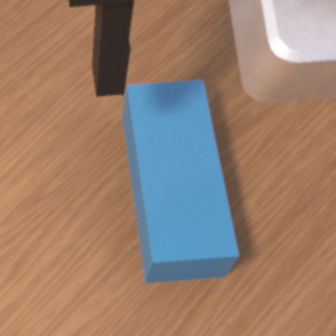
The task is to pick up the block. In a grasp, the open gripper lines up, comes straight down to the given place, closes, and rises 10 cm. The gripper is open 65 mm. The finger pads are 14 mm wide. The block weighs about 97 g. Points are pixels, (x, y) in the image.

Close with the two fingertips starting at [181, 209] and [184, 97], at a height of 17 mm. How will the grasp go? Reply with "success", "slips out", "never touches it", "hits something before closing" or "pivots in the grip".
hits something before closing
